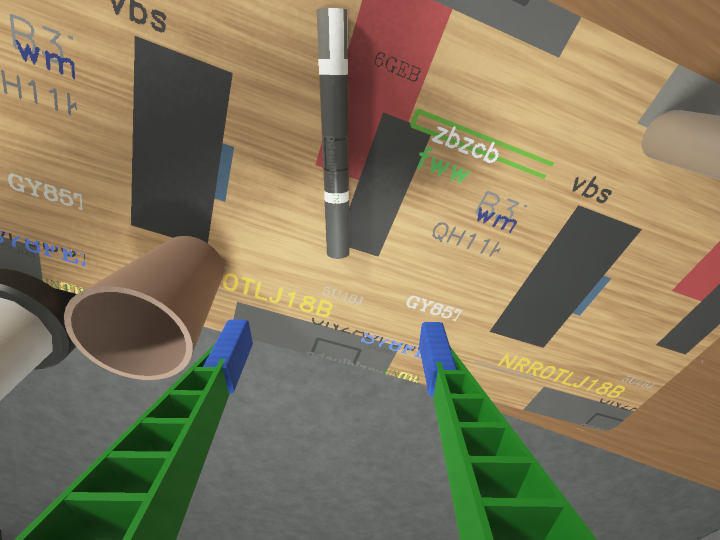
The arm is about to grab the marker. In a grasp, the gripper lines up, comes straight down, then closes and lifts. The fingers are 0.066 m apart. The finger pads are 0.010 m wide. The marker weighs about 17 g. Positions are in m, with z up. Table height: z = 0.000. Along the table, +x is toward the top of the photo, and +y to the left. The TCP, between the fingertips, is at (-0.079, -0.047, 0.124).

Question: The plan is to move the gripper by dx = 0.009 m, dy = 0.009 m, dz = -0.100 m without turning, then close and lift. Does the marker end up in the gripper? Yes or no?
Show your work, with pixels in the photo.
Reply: Open fingertips: (279, 216) and (385, 217)
Their height above the table: 0.024 m
Way in: clear.
Between the pads: nothing. They close 0.008 m short of it.
Answer: No

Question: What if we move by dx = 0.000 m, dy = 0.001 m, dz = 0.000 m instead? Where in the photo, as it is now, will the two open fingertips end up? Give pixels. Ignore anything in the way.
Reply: (248, 332) and (416, 334)

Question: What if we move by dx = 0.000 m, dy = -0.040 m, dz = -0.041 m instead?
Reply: (355, 278) and (490, 279)

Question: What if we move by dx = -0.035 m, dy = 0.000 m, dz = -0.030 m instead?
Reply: (278, 345) and (405, 347)

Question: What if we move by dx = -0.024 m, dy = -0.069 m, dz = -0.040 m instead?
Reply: (410, 318) and (536, 320)
